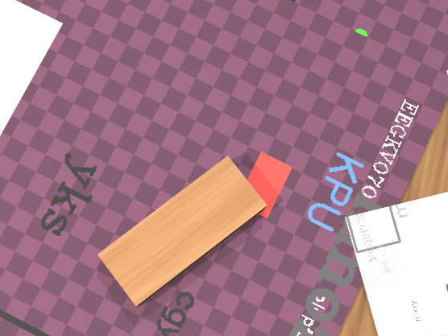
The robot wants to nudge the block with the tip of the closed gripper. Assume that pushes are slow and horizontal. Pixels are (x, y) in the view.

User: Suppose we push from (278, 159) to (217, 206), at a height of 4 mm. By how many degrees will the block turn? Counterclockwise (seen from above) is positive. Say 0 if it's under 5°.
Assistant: 0
